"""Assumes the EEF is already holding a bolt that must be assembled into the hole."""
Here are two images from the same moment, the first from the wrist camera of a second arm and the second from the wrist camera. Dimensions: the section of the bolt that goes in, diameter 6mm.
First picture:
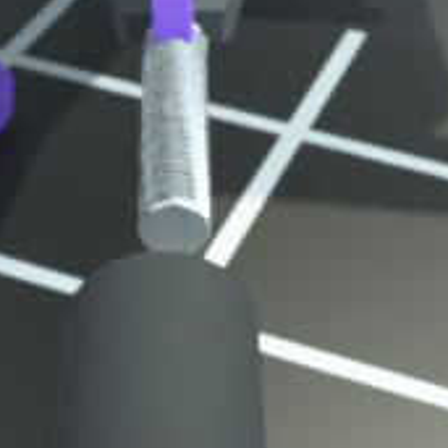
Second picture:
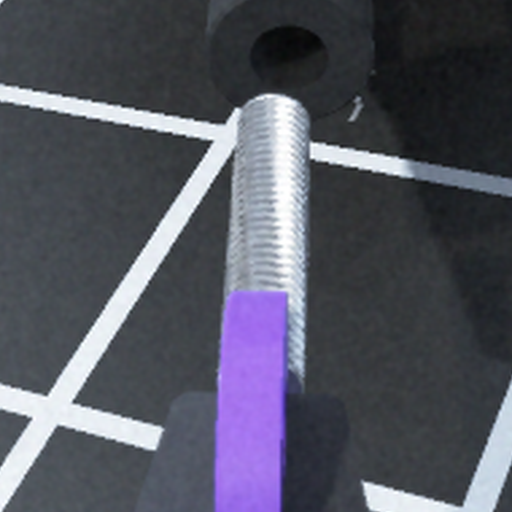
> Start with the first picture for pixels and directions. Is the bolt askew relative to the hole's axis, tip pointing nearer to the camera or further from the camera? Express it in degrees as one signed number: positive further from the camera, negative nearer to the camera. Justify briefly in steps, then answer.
Tip at (174, 231)
30 mm back along its center line: (174, 35)
If it were straight, that would be at (174, 35)
The difference has a component of 0.0 px further from the camera
At about 8.86 px/mm, that's 0.0 / 8.86 = 0.0 mm
Its back end leans asin(0.0 / 30) = 0° that way
Answer: 0
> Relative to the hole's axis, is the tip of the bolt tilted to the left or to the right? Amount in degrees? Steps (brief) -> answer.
Tip at (174, 231)
30 mm back along its center line: (174, 35)
If it were straight, that would be at (174, 35)
The difference has a component of 0.0 px to the right
At about 10.39 px/mm, that's 0.0 / 10.39 = 0.0 mm
Its back end leans asin(0.0 / 30) = 0° that way
Answer: 0°
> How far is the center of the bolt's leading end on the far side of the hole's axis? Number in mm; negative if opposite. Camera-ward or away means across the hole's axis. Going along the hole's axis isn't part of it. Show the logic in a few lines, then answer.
The first picture: tip at (174, 231), hole at (162, 321)
The second picture: tip at (273, 121), hole at (289, 58)
Let g be the gap along the axis, d the offset away from the first picture's camera, and s the offset to the right in the first picture
s ≈ 1.0 mm
In the first picture it looks 7.3 mm out along the axis: 0.67 g - 0.74 d = 7.3
In the second picture it looks 5.2 mm out along the axis: 0.58 g + 0.81 d + 0.07 s = 5.2
Solving: g = 10.0 mm, d = -0.8 mm
Answer: -0.8
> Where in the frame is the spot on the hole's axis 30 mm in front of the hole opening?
(164, 101)
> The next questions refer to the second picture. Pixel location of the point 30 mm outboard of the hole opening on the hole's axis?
(279, 303)
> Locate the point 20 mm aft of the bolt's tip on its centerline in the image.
(265, 295)
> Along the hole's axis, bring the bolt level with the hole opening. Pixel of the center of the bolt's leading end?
(277, 50)
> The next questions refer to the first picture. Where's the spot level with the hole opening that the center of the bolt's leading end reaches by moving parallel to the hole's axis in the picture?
(174, 313)
